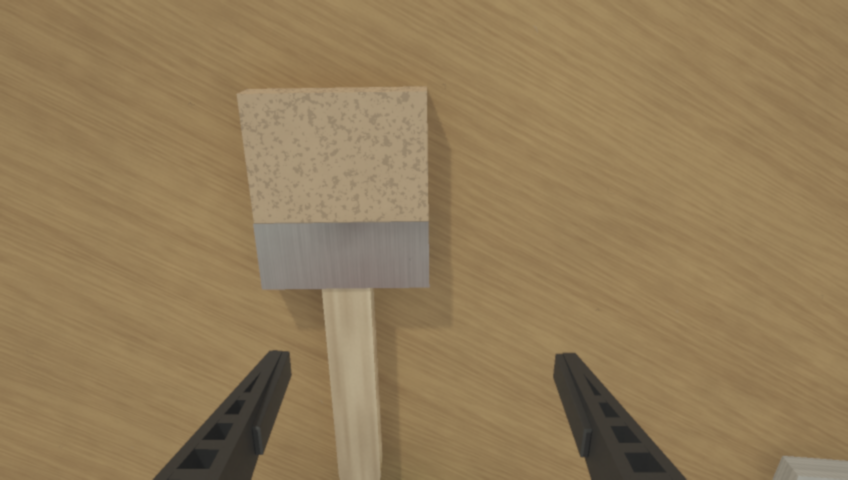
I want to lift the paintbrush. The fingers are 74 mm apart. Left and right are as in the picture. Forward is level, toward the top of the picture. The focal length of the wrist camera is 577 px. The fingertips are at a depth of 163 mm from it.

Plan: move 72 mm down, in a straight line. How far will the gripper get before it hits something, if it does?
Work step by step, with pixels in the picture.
Path of the gripper's tip: (422, 363) to (423, 259)
Height above the table: 67 mm to -5 mm
After 55 mm, a finger hits the paintbrush at (321, 268).
Answer: About 55 mm
